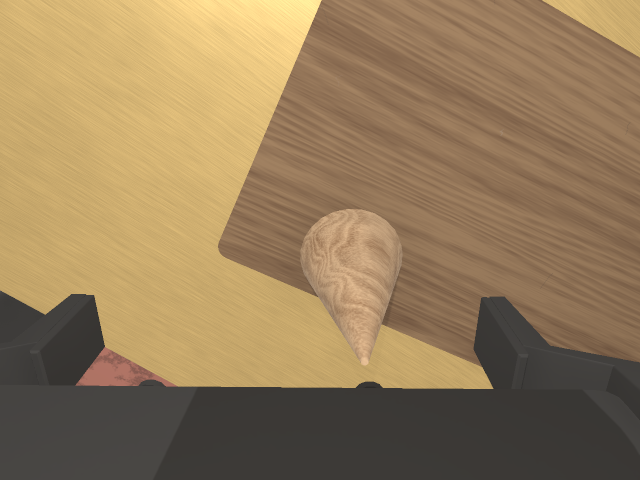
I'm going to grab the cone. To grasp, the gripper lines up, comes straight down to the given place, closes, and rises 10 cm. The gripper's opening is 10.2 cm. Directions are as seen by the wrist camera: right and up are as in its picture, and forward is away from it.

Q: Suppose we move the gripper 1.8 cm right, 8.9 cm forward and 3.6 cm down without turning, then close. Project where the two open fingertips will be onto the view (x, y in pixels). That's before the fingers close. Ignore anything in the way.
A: (230, 364) and (449, 366)

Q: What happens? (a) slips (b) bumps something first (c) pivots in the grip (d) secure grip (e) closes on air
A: d

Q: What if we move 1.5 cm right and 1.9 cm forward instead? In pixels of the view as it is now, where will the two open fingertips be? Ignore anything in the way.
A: (178, 309) and (503, 311)

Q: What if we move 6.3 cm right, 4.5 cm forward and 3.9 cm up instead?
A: (328, 194) and (604, 195)

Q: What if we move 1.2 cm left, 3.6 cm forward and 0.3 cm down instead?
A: (115, 311) and (404, 312)

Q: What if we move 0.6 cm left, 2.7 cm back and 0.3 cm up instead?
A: (7, 330) and (491, 333)

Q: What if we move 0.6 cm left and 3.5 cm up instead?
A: (80, 192) and (456, 193)
